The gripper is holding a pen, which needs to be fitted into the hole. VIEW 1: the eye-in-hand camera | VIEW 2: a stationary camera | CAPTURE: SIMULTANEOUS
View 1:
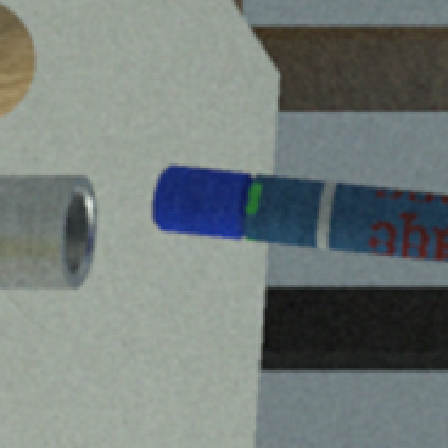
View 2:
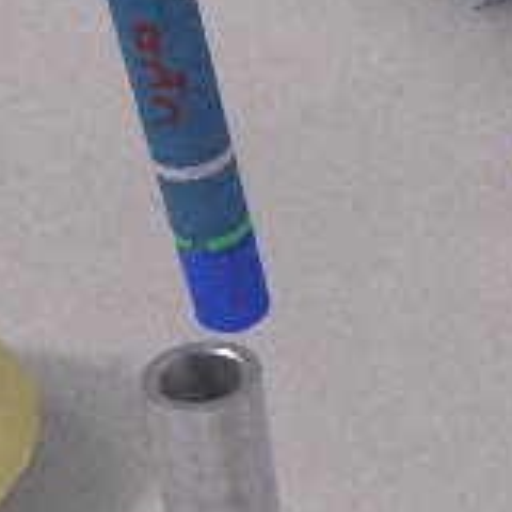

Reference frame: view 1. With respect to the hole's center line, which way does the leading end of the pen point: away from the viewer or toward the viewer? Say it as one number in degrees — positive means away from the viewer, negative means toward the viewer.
-2
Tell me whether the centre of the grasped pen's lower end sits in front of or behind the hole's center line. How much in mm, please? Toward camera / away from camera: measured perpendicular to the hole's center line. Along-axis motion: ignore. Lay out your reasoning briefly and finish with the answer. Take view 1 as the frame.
View 1: leading end at x=159, y=196, hole at x=79, y=231
View 2: leading end at x=235, y=315, hole at x=201, y=374
Let g be the gap along the axis, d the offset away from view 1's camera, and s the offset downward in view 1
s ≈ -4.4 mm
In view 1 it looks 9.6 mm out along the axis: 0.95 g + 0.31 d = 9.6
In view 2 it looks 6.2 mm out along the axis: 0.82 g - 0.56 d - 0.09 s = 6.2
Solving: g = 9.1 mm, d = 3.0 mm
Answer: Behind, 3.0 mm
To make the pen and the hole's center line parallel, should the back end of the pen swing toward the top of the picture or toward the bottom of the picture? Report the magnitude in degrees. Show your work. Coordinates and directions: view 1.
Leading end at x=159, y=196
30 mm back along its center line: x=389, y=222
If it were straight, that would be at x=390, y=196
The difference has a component of 25.0 px toward the bottom of the picture
At about 7.82 px/mm, that's 25.0 / 7.82 = 3.2 mm
Its back end leans asin(3.2 / 30) = 6° that way, so its leading end points toward the top of the picture
Answer: Up, 6°
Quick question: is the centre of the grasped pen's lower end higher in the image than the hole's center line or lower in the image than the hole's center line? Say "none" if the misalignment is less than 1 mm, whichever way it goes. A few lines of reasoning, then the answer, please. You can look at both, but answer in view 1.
Leading end at x=159, y=196, hole at x=79, y=231
Gap along the axis ≈ 9.1 mm
Pushed straight in, it lands at x=89, y=196
Its miss has a component of 34.8 px toward the top of the picture
Scale that way ≈ 7.93 px/mm
Offset = 34.8 / 7.93 = 4.4 mm
Answer: Higher
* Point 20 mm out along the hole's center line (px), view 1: x=236, y=231
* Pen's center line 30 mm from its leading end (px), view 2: x=174, y=85
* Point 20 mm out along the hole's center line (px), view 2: x=178, y=227
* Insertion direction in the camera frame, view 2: [0.03, 0.76, 0.65]
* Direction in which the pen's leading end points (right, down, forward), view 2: [0.12, 0.71, 0.70]
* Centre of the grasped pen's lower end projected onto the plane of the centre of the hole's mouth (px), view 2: x=244, y=380
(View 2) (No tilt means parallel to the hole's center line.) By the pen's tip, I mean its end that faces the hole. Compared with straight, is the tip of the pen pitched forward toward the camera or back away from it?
The tip is pitched back away from the camera.
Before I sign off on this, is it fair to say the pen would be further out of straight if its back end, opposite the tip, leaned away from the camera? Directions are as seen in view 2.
No
